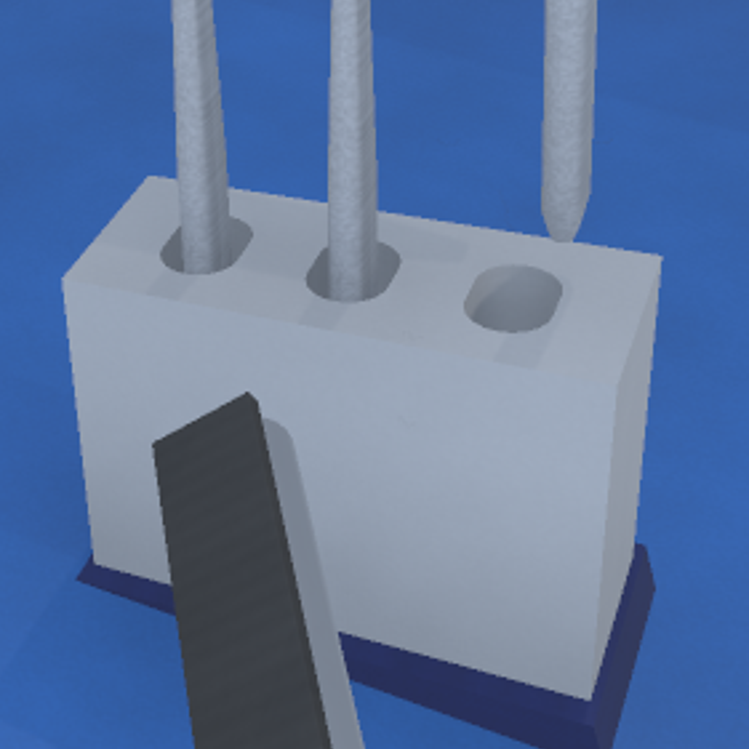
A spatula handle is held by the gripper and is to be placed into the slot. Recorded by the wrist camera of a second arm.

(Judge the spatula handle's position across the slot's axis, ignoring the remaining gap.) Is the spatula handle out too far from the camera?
Yes

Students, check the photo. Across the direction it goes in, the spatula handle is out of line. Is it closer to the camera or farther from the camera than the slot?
Farther
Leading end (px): [565, 230]
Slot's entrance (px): [513, 297]
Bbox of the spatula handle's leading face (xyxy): [550, 219, 579, 242]
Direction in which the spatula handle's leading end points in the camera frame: [0.15, 0.85, 0.51]
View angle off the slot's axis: 56.1°
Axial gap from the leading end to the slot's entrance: 5.5 mm
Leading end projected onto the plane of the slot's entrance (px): [562, 271]
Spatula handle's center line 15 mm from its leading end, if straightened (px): [572, 112]
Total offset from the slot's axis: 7.8 mm
